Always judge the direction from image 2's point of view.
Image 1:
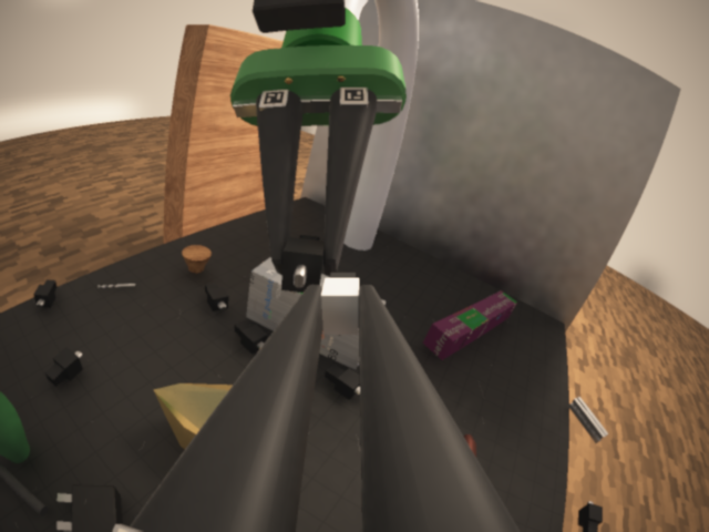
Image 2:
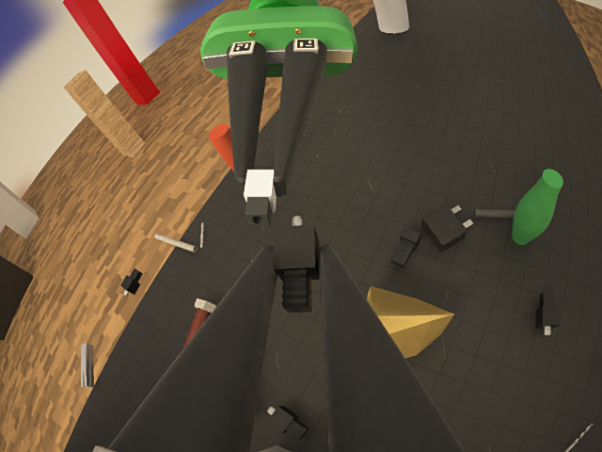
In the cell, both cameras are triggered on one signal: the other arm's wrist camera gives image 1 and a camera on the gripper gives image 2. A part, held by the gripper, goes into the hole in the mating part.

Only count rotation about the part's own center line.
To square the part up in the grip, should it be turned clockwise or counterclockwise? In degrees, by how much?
clockwise, 8°
